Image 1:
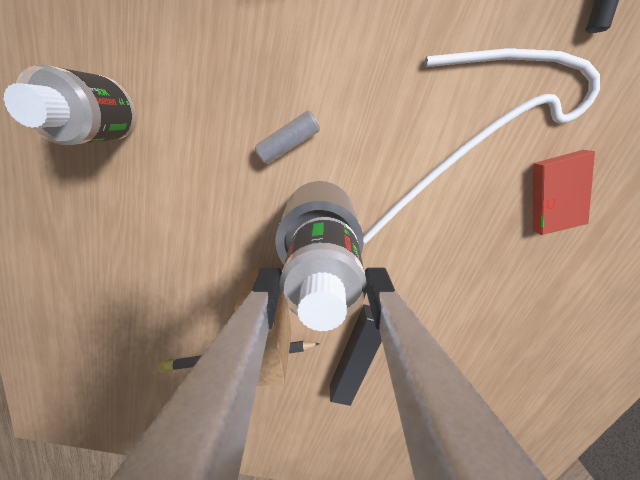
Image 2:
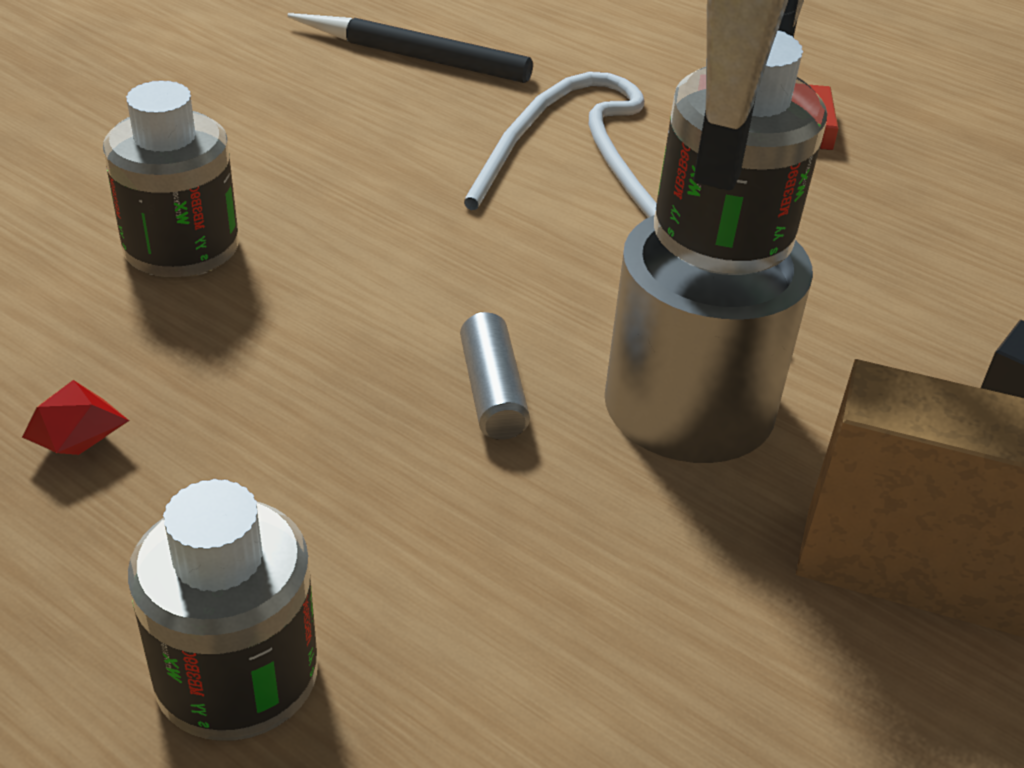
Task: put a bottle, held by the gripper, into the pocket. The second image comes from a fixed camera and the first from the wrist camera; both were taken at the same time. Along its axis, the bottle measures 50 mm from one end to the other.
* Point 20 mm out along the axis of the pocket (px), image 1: (319, 261)
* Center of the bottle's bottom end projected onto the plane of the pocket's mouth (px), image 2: (719, 253)
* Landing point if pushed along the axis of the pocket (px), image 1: (324, 243)
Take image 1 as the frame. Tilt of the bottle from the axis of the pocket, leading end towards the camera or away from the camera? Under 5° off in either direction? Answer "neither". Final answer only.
neither
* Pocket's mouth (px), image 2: (717, 259)
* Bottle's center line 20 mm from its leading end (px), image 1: (323, 267)
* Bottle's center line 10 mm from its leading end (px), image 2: (729, 201)
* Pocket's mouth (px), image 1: (319, 243)
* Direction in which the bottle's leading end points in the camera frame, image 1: [0.03, -0.41, 0.91]
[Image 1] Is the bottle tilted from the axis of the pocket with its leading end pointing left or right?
Right
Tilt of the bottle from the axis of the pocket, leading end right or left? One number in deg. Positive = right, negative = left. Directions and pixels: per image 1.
1.8
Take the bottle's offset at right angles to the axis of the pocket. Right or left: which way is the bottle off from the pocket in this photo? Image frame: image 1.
It's off to the right.
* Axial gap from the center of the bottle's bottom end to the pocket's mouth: 5 mm
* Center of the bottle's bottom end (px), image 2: (722, 236)
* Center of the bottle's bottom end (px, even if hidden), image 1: (324, 247)
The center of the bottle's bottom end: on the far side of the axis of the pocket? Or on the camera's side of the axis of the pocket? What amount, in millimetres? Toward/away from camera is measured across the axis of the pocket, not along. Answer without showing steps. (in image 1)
0 mm
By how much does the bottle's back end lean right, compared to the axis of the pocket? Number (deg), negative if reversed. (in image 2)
0.8
